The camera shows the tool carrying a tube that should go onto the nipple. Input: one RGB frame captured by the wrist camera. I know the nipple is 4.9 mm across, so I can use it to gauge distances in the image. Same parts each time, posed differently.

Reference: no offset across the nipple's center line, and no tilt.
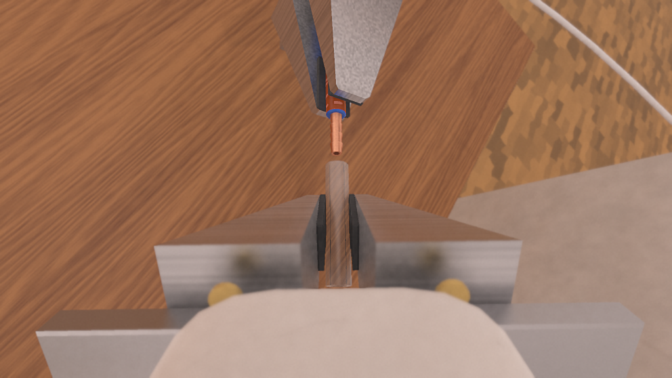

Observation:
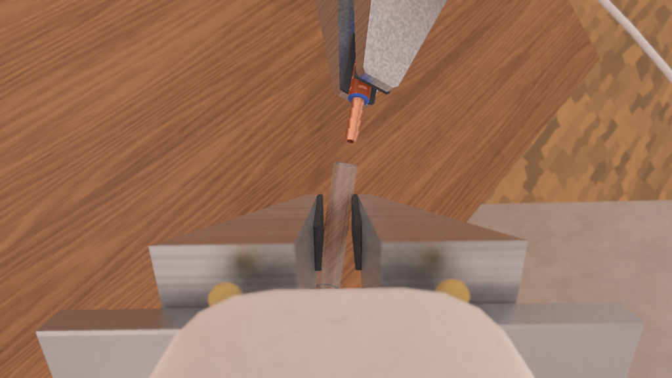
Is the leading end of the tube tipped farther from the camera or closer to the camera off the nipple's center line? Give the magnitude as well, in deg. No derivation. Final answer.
Closer, 15°
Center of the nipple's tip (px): (350, 141)

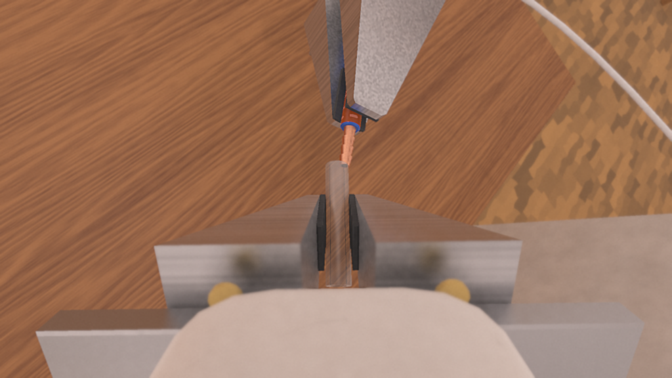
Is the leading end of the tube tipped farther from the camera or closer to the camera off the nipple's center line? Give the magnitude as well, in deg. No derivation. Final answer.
Closer, 1°
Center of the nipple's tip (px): (344, 166)

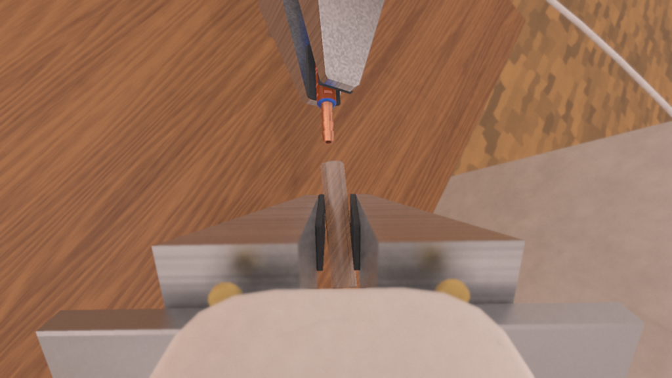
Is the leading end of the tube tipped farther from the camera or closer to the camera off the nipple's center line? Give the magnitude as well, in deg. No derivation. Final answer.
Closer, 4°
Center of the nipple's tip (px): (328, 142)

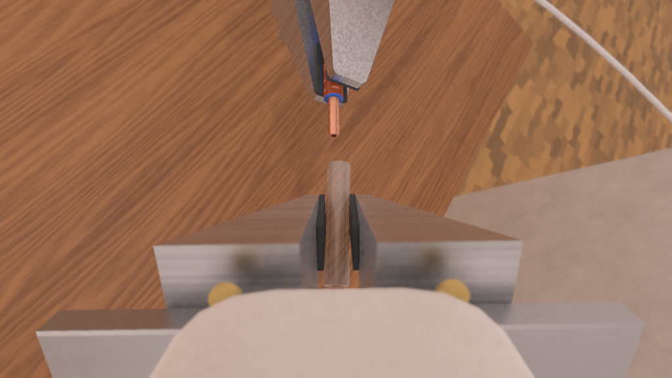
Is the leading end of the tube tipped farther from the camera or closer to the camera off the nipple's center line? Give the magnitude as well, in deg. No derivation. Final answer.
0°
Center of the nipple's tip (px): (333, 135)

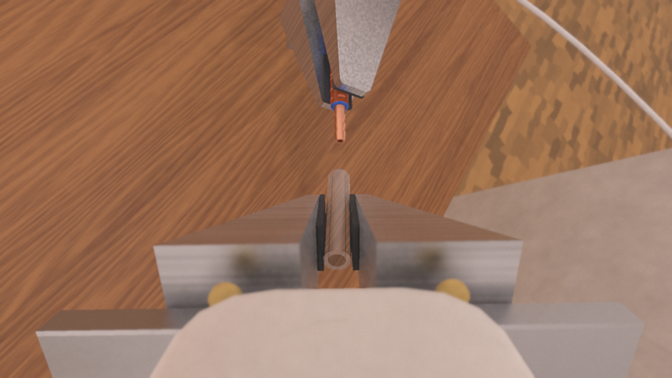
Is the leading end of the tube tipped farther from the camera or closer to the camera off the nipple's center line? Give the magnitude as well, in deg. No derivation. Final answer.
Farther, 32°
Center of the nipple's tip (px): (340, 141)

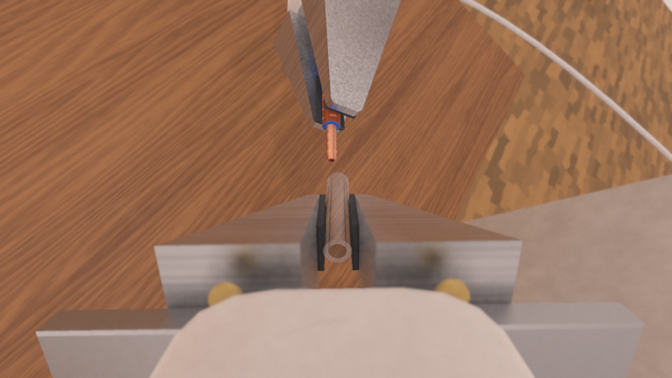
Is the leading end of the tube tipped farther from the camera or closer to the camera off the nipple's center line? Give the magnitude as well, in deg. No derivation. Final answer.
Farther, 35°
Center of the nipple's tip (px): (331, 160)

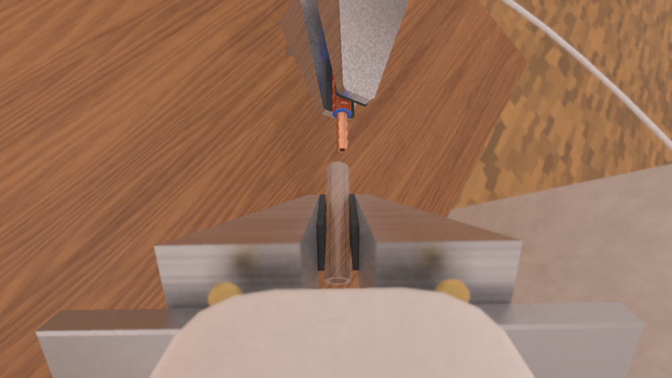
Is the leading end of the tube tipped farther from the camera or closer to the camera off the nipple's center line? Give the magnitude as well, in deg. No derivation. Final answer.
Farther, 8°
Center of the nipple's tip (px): (342, 150)
